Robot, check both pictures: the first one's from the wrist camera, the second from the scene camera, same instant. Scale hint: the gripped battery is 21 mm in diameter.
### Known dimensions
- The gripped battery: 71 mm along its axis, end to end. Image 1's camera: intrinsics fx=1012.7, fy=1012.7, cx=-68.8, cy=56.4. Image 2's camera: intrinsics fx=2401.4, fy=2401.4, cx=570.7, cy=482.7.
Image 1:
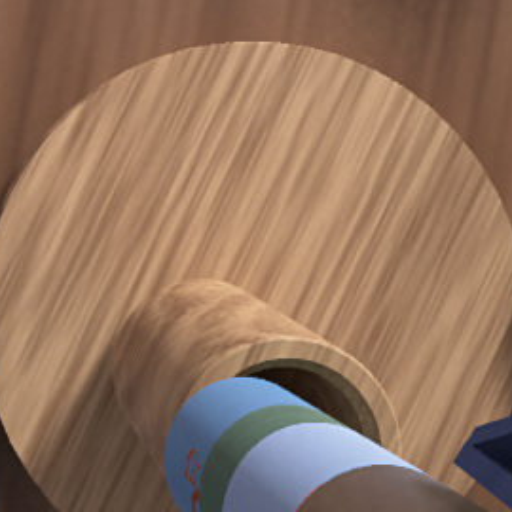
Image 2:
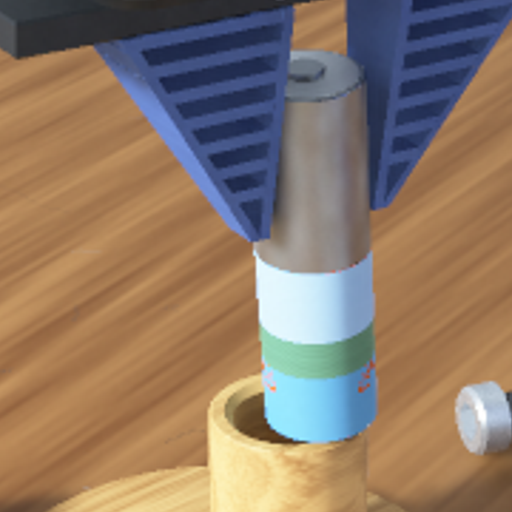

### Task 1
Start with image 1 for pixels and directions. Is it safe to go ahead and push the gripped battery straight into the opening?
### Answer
Not yet. Swing the gripped battery's tail end 2 degrees to the left and 3 degrees toward the bottom of the picture, pivoting on its tip. Shift the gripped battery 6 mm to the right. Then slide it straight in.
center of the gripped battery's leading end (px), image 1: (242, 458)
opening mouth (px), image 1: (288, 453)
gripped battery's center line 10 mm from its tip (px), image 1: (273, 485)
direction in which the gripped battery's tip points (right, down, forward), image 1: [-0.06, 0.08, 0.99]
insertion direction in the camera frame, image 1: [-0.03, 0.03, 1.00]
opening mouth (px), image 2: (289, 410)
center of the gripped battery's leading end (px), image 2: (321, 412)
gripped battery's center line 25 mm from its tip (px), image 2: (316, 298)
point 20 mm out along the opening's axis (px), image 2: (290, 318)
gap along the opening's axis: 1 mm
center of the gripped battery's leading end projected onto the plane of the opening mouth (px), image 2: (321, 416)
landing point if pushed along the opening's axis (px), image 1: (240, 456)
